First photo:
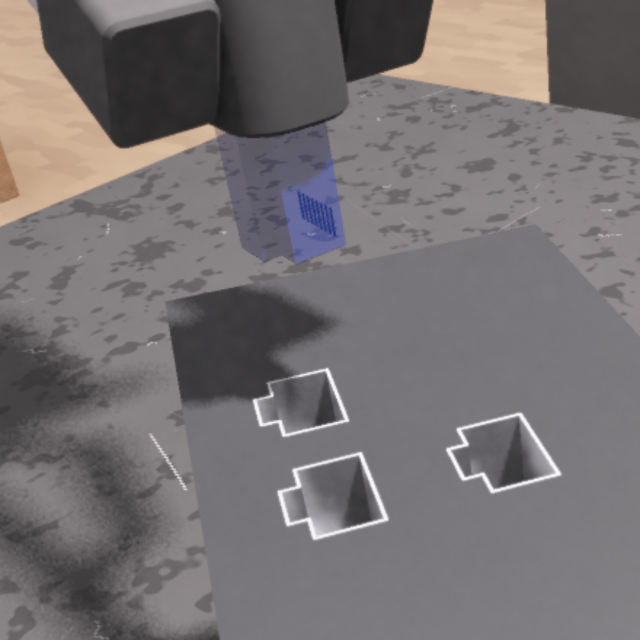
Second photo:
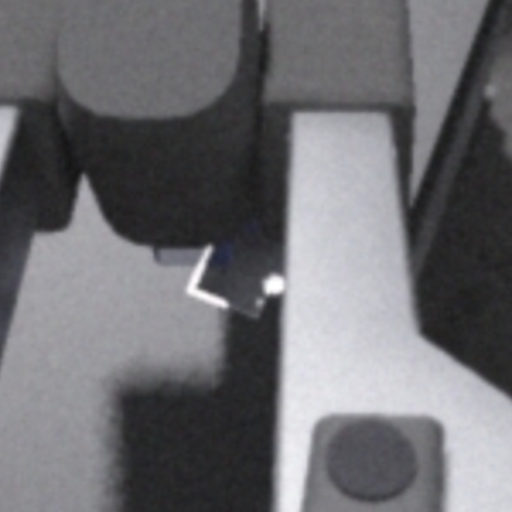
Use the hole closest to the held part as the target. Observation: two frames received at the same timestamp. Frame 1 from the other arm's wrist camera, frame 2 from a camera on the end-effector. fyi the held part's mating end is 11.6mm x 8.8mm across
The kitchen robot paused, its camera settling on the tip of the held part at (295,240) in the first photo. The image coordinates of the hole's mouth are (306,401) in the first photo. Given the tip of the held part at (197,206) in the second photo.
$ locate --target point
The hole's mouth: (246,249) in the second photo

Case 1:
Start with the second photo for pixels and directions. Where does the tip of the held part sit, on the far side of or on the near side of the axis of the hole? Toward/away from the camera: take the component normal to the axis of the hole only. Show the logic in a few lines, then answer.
The second photo: tip at (197,206), hole at (246,249)
The first photo: tip at (295,240), hole at (306,401)
Let g be the gap along the axis, d the offset away from the second photo's camera, and s the offset to the right in the second photo
s ≈ -4.0 mm
In the second photo it looks 4.6 mm out along the axis: 0.3 g + 0.95 d + 0.04 s = 4.6
In the first photo it looks 18.2 mm out along the axis: 0.85 g - 0.42 d - 0.32 s = 18.2
Solving: g = 19.4 mm, d = -1.1 mm
Answer: near side
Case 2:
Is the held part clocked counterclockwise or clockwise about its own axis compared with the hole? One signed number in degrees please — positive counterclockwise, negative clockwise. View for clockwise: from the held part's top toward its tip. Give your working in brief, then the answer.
Across its tip, its midline runs from (150,206) to (244,207)
Matched to the hole, that would run from (154,190) to (240,223)
So it's rolled about 21° counterclockwise
Answer: 21
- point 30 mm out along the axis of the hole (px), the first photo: (256,165)
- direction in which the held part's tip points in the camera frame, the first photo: [0.07, 0.81, 0.59]
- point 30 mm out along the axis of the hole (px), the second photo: (230,146)
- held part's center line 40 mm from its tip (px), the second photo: (151,14)
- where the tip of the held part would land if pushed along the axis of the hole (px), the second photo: (211,266)
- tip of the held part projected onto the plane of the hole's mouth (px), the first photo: (323,383)
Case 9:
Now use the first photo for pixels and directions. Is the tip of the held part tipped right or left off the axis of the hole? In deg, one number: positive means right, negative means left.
0
